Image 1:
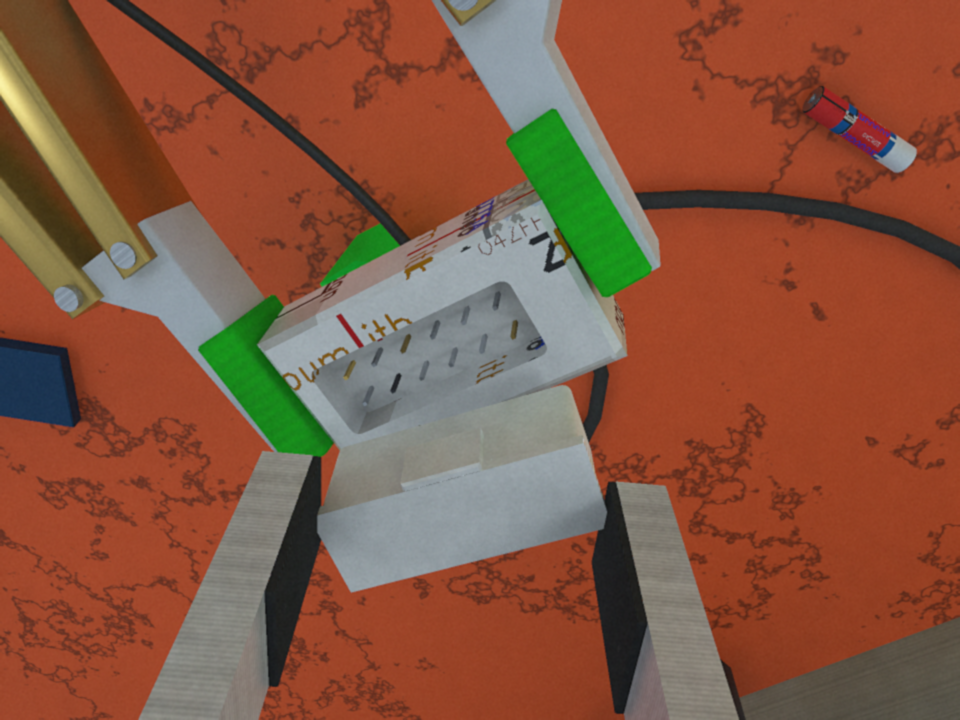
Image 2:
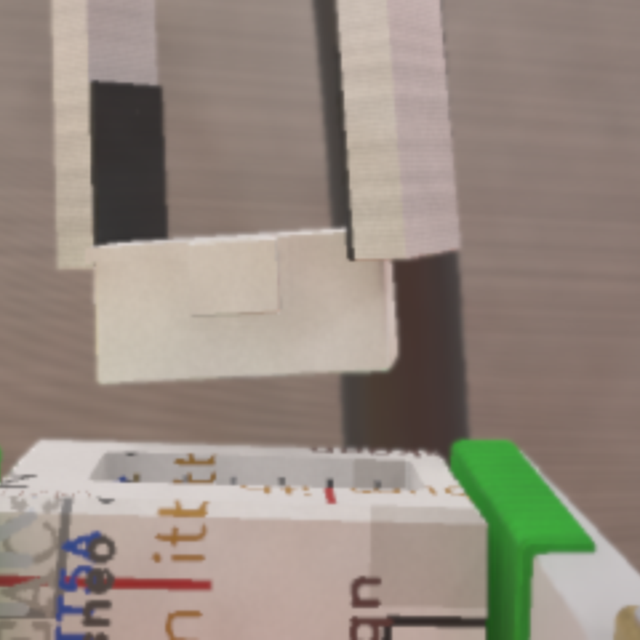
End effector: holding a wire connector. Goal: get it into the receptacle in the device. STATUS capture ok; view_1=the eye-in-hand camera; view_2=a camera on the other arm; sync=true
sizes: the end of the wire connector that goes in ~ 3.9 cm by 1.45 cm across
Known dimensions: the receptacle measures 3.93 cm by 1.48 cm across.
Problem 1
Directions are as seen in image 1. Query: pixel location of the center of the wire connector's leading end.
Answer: [464, 452]
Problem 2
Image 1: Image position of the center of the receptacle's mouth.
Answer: [425, 363]
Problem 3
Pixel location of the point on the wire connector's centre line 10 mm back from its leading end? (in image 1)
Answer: [462, 489]
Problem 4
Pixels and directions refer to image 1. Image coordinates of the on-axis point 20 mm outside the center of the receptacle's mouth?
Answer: [401, 433]
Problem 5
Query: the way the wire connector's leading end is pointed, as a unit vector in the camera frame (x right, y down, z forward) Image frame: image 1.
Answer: [0.02, -0.46, 0.89]
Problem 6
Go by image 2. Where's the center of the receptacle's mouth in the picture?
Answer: [258, 470]
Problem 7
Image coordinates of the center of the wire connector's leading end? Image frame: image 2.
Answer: [251, 368]
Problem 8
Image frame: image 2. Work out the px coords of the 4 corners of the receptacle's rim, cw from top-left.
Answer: [104, 451], [410, 460], [427, 490], [86, 481]
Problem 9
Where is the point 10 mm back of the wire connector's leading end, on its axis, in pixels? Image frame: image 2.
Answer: [247, 292]
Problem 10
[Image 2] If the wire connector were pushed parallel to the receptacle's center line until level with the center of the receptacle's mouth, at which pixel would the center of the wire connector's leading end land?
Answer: [247, 445]
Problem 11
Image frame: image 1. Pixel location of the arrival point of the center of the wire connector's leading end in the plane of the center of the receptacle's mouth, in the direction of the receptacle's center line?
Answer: [472, 417]
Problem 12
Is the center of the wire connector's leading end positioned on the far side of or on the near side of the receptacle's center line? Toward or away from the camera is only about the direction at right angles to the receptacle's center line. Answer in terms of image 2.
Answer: far side
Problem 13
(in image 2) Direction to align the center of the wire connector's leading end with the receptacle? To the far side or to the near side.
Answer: near side
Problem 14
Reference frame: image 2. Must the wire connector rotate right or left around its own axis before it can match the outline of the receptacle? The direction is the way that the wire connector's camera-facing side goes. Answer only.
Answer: right
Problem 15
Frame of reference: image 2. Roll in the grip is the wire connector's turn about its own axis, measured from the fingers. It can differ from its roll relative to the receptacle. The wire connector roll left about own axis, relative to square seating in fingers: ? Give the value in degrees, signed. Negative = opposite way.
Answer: -24
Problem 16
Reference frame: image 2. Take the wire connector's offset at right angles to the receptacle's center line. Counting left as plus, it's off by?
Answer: 1.6 mm
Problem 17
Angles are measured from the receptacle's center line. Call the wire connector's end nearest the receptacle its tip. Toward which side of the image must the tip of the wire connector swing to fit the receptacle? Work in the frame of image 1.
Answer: Right
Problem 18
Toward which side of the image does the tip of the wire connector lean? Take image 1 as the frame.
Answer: Left
